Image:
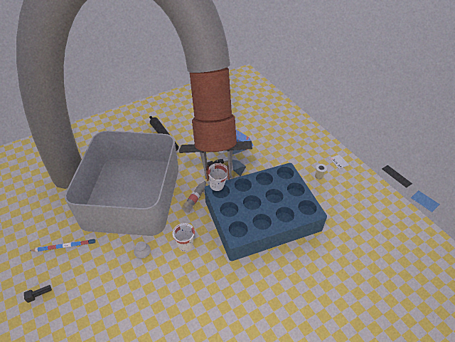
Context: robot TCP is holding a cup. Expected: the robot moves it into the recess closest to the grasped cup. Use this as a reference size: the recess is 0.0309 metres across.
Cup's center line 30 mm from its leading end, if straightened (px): (216,173)
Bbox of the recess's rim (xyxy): [212, 184, 229, 198]
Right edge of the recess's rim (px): (229,190)

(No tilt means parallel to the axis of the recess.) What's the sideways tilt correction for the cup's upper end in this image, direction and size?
Left, 5.2°

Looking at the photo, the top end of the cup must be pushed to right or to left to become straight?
left
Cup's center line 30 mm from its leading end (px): (218,174)
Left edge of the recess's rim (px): (212,191)

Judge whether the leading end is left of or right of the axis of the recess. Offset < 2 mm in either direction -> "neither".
Left
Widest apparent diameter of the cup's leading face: 14 px
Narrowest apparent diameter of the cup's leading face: 11 px
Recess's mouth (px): (220,191)
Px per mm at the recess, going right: 0.6

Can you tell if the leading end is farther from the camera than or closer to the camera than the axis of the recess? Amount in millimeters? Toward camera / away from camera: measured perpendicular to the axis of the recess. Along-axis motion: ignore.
Unclear from this view: probably between 1.0 mm closer and 9.0 mm farther. I'd look again from closer, or from another side.
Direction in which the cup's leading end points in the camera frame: [-0.09, 0.60, 0.79]
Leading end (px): (216,185)
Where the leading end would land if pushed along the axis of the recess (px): (216,188)
